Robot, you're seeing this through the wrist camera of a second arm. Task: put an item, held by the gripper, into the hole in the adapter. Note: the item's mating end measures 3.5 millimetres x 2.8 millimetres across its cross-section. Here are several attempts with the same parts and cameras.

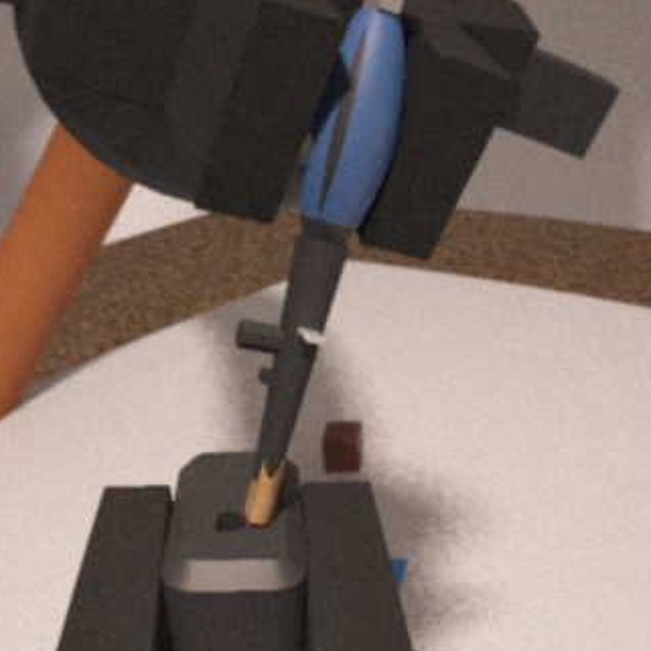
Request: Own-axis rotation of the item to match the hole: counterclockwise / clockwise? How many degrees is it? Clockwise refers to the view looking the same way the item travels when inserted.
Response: clockwise, 10 degrees
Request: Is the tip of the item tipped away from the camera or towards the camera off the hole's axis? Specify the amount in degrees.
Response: towards, 9 degrees
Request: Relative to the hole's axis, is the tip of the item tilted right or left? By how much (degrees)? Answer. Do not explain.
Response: left, 14 degrees
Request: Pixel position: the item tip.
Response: [255, 517]
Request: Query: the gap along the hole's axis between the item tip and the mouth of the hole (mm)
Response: 1 mm

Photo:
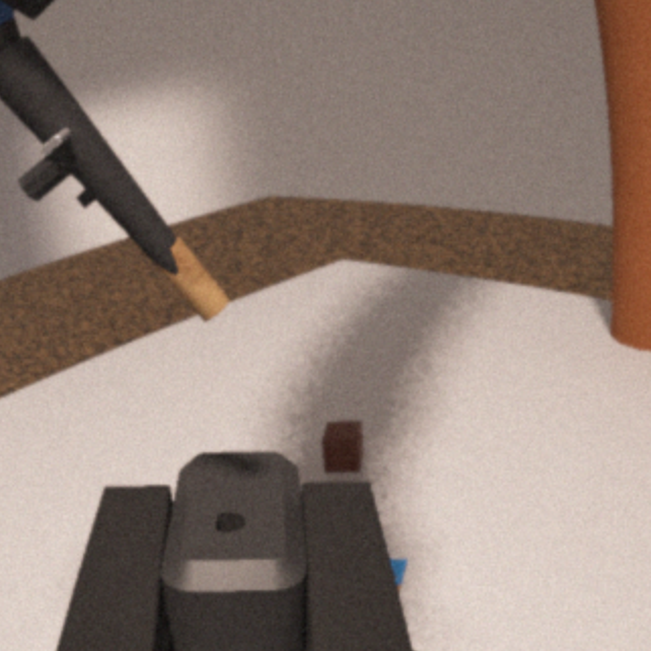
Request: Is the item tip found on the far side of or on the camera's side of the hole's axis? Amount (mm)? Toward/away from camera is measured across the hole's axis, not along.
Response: camera's side, 2 mm
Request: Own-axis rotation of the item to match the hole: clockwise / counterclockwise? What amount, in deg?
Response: counterclockwise, 4 degrees
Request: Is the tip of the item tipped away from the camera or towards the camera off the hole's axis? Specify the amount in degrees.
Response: away, 1 degree
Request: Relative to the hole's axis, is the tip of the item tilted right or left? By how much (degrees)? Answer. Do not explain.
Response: right, 35 degrees
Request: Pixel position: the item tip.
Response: [214, 310]
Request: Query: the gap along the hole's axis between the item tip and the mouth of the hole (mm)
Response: 25 mm
